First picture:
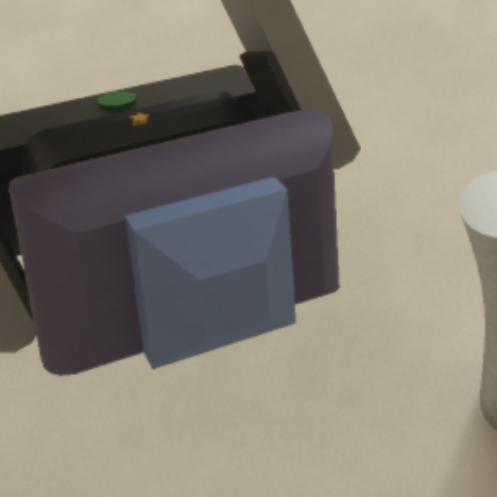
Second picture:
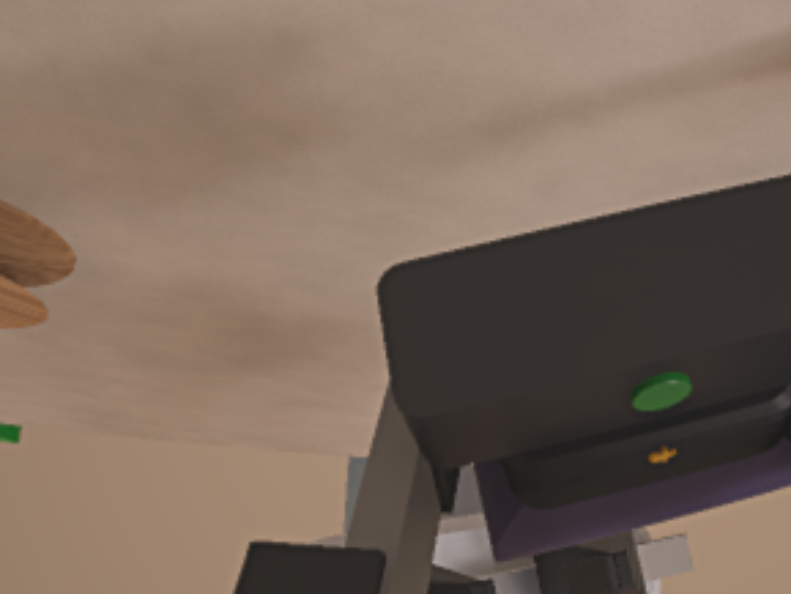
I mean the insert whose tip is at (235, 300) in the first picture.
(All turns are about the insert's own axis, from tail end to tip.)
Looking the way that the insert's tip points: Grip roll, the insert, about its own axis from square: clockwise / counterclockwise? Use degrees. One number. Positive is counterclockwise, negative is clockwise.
16
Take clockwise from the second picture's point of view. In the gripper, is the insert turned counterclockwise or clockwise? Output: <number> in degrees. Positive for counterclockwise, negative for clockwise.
16
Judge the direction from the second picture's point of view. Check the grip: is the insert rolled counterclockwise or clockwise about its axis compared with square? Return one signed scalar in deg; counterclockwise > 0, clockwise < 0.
16
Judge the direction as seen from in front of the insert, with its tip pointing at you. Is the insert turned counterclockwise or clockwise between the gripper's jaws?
clockwise
